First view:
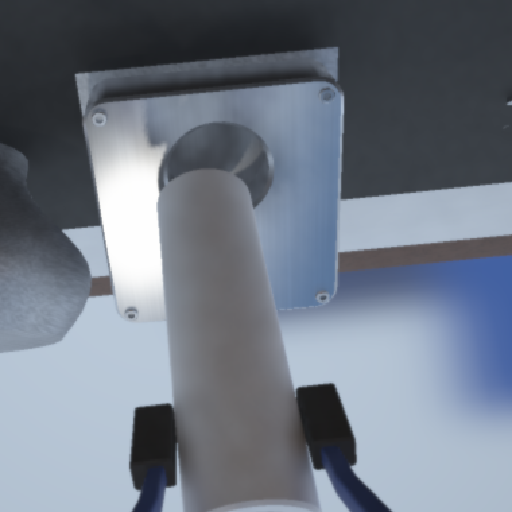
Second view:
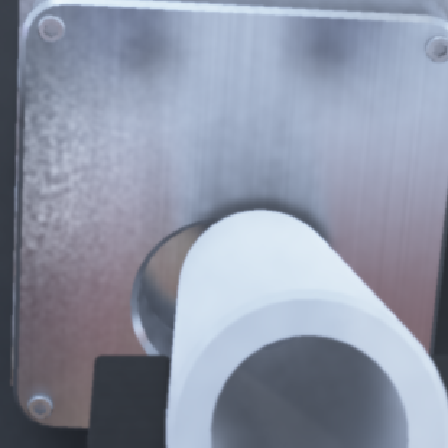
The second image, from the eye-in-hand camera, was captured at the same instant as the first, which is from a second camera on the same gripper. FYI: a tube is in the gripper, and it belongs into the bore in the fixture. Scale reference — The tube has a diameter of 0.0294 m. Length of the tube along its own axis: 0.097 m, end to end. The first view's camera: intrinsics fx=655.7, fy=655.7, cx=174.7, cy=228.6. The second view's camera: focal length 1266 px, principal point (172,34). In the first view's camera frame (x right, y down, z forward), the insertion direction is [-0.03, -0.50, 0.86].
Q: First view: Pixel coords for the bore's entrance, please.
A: (218,173)
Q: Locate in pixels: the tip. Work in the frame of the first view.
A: (203,204)
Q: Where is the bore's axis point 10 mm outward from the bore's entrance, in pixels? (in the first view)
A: (221,188)
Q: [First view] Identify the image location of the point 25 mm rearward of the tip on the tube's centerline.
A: (213,266)
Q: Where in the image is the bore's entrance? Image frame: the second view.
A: (224,305)
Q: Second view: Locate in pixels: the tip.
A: (260,292)
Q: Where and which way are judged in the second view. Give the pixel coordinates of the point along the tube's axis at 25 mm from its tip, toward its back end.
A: (268,316)
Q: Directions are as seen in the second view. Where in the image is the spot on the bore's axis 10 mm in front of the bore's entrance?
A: (226,331)
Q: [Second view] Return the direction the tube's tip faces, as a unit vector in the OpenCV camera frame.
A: [0.02, 0.05, 1.00]
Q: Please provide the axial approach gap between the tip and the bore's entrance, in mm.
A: 7
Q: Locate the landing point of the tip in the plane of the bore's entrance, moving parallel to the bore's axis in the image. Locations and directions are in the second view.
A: (258,275)
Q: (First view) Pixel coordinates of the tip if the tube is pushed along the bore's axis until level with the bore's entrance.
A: (201,193)
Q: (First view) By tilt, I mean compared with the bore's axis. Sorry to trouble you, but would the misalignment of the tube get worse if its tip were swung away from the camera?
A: No
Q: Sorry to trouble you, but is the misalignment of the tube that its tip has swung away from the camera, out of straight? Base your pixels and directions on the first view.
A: No
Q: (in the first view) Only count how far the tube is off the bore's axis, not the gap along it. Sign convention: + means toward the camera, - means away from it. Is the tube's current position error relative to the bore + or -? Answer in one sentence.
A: The error is -.
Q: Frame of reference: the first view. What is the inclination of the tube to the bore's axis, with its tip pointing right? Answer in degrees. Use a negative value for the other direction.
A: 0
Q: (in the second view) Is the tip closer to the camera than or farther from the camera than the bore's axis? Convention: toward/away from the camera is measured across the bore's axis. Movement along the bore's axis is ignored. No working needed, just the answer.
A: Closer
